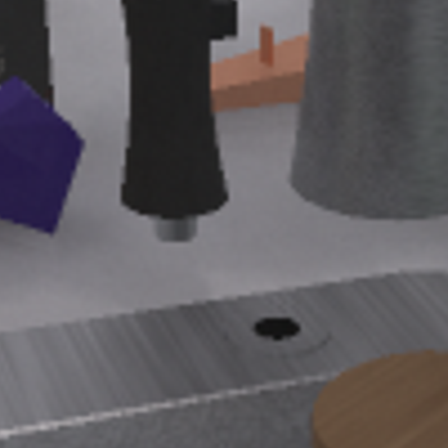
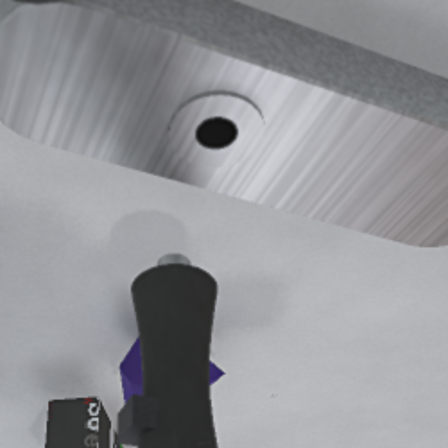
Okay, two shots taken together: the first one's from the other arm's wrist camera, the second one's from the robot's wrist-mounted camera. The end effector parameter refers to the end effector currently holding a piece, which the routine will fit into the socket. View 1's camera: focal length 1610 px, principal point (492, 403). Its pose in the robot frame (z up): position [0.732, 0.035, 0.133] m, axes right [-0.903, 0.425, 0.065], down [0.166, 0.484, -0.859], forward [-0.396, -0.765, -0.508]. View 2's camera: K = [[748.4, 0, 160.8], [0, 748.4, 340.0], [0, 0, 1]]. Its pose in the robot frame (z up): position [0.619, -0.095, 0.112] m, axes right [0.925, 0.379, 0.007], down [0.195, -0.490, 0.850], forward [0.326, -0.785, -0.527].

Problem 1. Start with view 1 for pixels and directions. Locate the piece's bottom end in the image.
(176, 234)
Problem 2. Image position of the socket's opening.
(277, 328)
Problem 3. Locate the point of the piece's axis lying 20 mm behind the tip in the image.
(171, 121)
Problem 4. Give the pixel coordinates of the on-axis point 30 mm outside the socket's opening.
(276, 144)
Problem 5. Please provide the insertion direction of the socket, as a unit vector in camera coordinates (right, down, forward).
[-0.07, 0.86, 0.51]
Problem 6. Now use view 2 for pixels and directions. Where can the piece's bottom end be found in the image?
(173, 263)
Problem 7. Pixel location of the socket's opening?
(216, 133)
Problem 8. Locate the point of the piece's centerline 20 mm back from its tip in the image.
(175, 346)
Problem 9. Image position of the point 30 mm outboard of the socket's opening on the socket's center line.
(225, 275)
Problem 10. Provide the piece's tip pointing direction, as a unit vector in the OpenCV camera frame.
[-0.01, -0.85, 0.53]
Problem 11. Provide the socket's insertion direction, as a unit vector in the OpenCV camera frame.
[-0.01, -0.85, 0.53]
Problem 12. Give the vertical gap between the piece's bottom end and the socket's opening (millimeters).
2
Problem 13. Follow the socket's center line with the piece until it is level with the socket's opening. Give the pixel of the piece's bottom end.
(173, 256)
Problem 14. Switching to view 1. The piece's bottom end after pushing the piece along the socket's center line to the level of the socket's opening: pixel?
(176, 244)
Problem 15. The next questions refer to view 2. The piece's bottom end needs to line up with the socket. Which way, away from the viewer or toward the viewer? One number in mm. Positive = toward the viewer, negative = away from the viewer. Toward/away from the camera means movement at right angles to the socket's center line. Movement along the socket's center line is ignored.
33
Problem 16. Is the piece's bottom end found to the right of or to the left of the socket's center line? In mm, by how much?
9 mm left
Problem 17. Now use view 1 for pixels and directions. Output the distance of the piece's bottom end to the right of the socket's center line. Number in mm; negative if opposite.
-16
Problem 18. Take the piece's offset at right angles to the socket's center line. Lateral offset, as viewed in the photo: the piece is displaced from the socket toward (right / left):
Left
